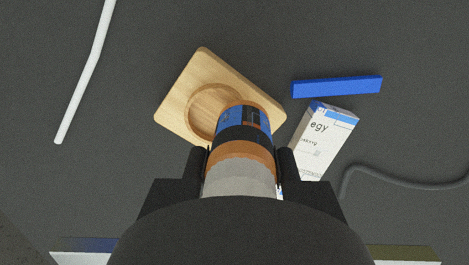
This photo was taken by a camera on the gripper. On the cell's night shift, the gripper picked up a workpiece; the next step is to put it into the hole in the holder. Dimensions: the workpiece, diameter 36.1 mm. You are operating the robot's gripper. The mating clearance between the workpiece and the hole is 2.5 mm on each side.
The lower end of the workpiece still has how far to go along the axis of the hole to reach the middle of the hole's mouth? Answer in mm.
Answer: 8 mm

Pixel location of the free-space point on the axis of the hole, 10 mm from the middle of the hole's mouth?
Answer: (215, 124)

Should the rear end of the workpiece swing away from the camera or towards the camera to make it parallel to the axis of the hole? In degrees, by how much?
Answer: towards, 4.4°

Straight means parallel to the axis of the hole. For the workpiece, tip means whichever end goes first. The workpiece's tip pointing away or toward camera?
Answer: toward

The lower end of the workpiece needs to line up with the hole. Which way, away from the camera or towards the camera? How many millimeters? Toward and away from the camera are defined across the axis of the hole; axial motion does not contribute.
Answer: away, 1 mm

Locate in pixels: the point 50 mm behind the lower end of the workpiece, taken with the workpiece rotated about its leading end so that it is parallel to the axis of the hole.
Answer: (249, 165)

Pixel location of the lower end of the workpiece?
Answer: (243, 121)

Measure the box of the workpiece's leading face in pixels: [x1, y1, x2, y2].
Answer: [220, 101, 266, 140]

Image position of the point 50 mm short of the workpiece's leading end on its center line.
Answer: (240, 171)

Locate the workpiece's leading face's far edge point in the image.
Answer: (243, 140)

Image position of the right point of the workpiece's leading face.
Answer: (266, 122)

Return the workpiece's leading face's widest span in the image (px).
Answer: 46 px

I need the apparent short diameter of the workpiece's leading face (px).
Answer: 39 px

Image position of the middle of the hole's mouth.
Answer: (215, 118)

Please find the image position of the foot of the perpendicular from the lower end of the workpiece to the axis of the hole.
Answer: (215, 123)

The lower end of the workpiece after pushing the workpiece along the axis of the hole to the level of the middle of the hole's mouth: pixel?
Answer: (242, 116)

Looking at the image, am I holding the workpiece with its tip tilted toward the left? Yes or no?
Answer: No

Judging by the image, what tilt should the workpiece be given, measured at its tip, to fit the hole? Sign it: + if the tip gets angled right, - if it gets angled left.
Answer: -5.3°

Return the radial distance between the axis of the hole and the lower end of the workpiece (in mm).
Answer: 20 mm
